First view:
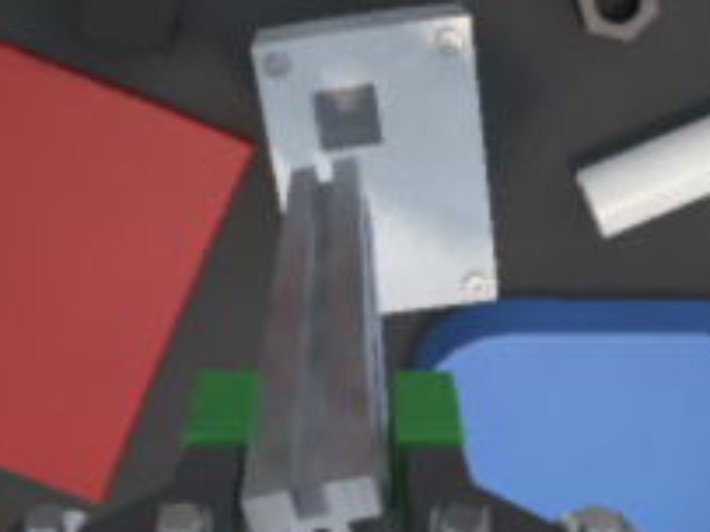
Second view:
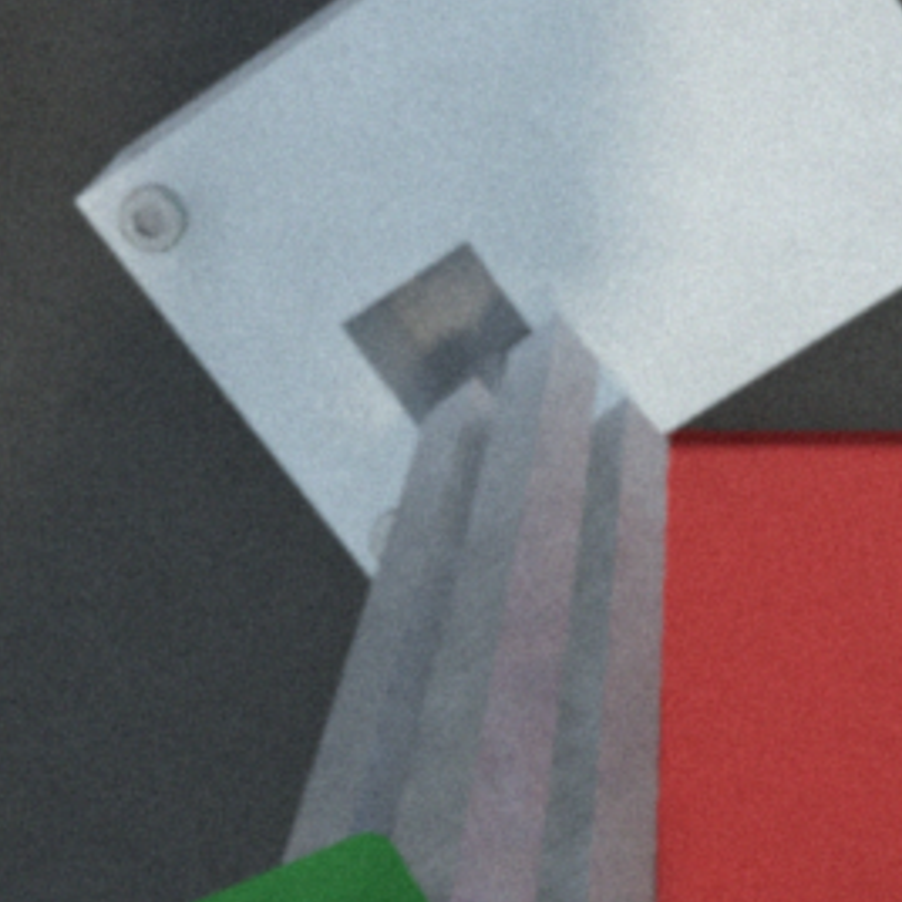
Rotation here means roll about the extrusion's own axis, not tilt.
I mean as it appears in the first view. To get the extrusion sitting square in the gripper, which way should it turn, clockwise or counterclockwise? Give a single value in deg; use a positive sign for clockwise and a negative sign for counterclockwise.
+13
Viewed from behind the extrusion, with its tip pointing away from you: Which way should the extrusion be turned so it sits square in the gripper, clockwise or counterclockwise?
clockwise
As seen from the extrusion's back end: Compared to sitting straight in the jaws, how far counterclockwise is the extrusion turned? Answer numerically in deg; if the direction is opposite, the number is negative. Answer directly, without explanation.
+13
